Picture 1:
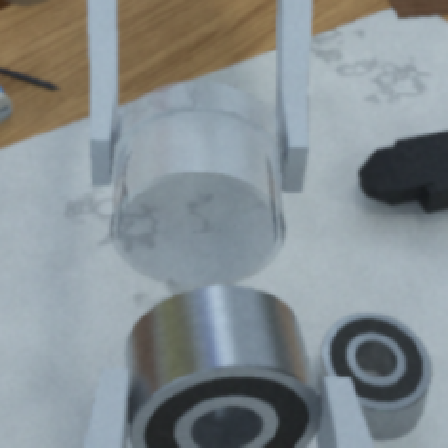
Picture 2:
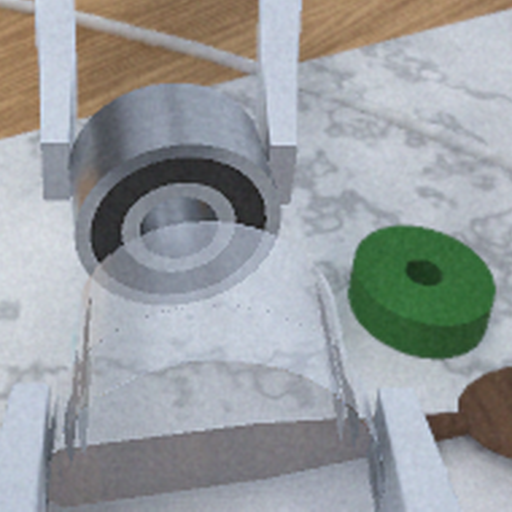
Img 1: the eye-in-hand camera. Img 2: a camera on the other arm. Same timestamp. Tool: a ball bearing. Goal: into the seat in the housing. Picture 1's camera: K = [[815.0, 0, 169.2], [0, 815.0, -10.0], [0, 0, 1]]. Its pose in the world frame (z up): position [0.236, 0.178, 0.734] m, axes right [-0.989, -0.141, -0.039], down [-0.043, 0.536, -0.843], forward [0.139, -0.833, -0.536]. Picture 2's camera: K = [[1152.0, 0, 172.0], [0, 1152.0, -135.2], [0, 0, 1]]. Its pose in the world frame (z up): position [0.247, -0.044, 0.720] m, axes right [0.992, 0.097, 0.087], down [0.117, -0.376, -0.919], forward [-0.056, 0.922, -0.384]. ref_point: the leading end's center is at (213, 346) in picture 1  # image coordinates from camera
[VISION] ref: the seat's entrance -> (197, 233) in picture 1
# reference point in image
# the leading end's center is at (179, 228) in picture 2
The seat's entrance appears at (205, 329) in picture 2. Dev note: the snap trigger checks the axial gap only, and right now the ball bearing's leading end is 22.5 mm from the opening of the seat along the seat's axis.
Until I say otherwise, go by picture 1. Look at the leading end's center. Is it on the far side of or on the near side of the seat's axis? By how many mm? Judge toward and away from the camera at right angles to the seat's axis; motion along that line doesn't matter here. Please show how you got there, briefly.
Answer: Picture 1: leading end at (213, 346), seat at (197, 233)
Picture 2: leading end at (179, 228), seat at (205, 329)
Let g be the gap along the axis, d the offset away from picture 1's camera, and s the offset to the right in picture 1
s ≈ 2.8 mm
In picture 1 it looks 18.8 mm out along the axis: 0.77 g + 0.64 d - 0.01 s = 18.8
In picture 2 it looks 14.1 mm out along the axis: 0.69 g - 0.72 d + 0.09 s = 14.1
Solving: g = 22.5 mm, d = 2.3 mm
Final answer: Far side, 2.3 mm
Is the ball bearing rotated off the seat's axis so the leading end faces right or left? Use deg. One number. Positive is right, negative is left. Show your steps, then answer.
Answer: Leading end at (213, 346)
10 mm back along its center line: (222, 400)
If it were straight, that would be at (214, 402)
The difference has a component of 7.9 px right
At about 6.14 px/mm, that's 7.9 / 6.14 = 1.3 mm
Its back end leans asin(1.3 / 10) = 7° that way, so its leading end points left
Final answer: -7
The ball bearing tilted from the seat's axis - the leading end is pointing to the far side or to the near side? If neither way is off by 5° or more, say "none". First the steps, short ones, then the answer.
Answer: If it were straight, the ball bearing would be seen about 57° from end-on
It's seen about 54° from end-on
Its back end leans 57 - 54 = 3° to the near side, so its leading end points to the far side
Final answer: none
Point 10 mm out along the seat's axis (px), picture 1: (197, 276)
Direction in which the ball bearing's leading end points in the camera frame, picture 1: [-0.10, -0.50, 0.86]
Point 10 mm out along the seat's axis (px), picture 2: (202, 275)
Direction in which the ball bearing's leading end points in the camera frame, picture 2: [0.14, 0.43, -0.89]
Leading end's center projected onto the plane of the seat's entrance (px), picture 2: (182, 342)
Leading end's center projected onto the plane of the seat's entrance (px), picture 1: (211, 241)
